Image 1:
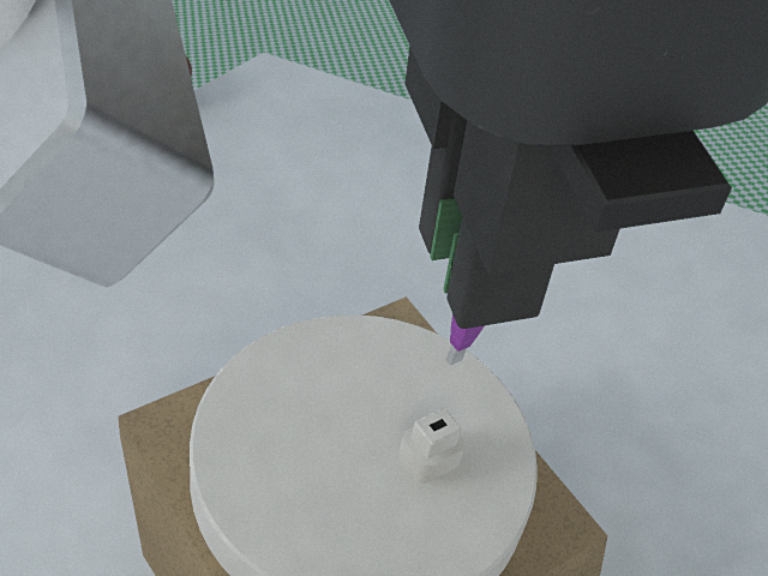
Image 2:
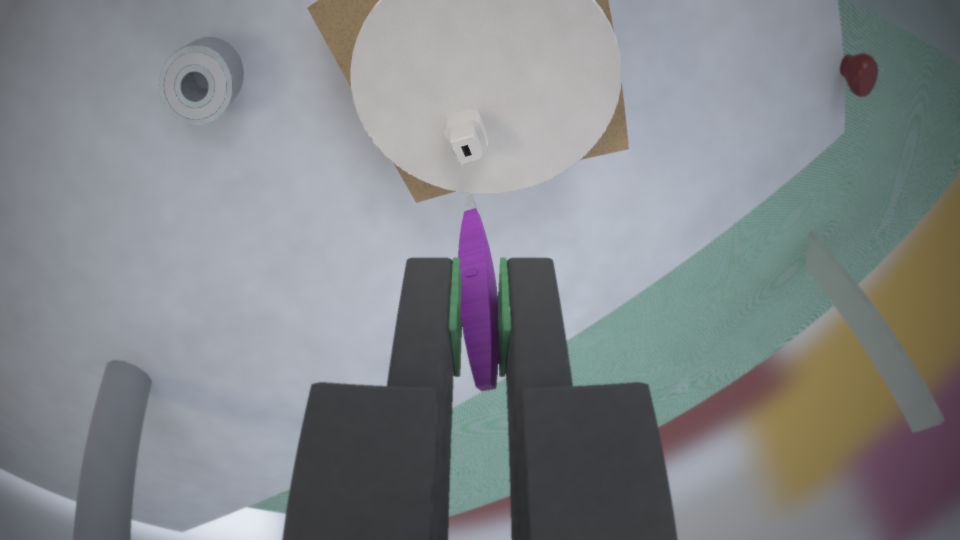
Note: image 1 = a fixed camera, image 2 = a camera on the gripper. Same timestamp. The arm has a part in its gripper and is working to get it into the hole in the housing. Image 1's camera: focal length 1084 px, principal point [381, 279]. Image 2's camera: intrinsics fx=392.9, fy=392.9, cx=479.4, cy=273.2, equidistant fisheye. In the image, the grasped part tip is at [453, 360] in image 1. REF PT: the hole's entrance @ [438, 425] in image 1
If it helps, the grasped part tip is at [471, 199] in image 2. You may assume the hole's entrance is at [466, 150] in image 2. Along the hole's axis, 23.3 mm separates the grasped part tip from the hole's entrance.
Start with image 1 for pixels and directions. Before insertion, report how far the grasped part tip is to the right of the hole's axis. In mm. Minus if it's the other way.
-0.5

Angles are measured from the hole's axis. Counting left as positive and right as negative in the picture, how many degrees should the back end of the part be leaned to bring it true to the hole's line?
4°

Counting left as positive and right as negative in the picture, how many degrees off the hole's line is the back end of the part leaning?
-4°

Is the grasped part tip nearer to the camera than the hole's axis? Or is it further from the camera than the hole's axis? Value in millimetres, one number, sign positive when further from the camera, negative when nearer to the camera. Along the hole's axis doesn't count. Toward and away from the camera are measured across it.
+1.2

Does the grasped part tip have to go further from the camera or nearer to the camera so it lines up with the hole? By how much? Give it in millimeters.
nearer, 1.2 mm

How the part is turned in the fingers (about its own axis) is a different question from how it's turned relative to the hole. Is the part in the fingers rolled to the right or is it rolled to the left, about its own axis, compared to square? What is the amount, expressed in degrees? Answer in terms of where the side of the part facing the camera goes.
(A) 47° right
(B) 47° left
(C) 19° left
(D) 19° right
D

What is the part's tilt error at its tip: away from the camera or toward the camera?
The tip is off by 5° toward the camera.

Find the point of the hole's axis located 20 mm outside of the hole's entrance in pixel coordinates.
[452, 373]

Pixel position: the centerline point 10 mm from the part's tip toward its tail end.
[465, 330]

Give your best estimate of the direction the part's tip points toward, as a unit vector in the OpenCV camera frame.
[-0.21, 0.72, 0.66]

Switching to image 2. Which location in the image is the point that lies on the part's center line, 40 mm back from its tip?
[482, 342]

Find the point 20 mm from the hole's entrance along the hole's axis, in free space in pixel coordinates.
[466, 191]

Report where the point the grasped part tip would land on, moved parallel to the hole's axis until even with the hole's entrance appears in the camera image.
[470, 151]

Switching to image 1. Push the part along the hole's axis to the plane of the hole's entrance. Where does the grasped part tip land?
[437, 420]

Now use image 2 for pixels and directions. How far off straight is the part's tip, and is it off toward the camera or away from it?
6°, toward the camera

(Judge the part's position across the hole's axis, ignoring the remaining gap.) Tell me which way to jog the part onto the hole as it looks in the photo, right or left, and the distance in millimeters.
Left, 1.3 millimeters
